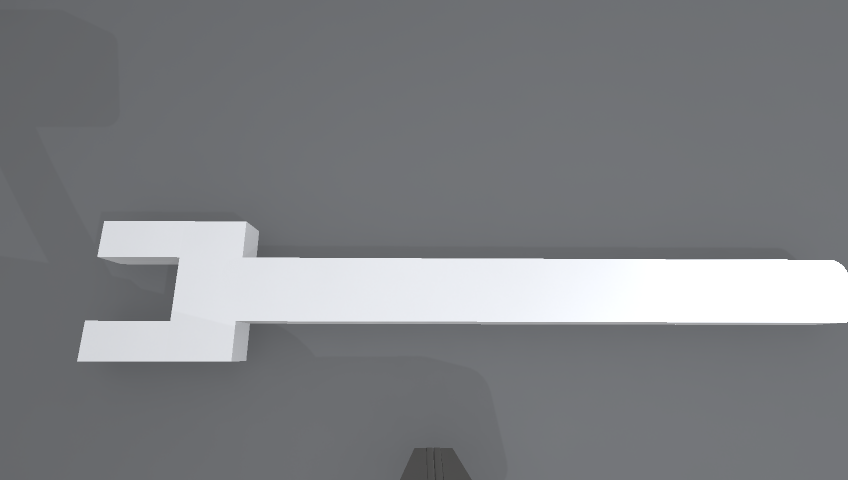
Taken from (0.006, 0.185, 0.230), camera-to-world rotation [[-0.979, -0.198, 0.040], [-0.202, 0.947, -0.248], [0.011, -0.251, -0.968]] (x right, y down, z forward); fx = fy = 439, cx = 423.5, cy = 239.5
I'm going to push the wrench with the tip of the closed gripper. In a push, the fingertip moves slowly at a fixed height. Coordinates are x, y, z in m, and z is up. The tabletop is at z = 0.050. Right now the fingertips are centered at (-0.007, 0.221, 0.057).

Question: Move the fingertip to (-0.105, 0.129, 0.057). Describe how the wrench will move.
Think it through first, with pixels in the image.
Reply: The push goes from (433, 463) to (715, 270).
In the image, it goes mostly right.
The center of mass is at (438, 291).
The push's line passes below the center of mass.
Pushing right, below the center of mass, turns it counterclockwise.
Answer: It slides, and turns counterclockwise by about 10° (seen from above).

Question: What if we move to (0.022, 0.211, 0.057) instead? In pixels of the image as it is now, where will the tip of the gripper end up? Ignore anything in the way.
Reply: (360, 416)
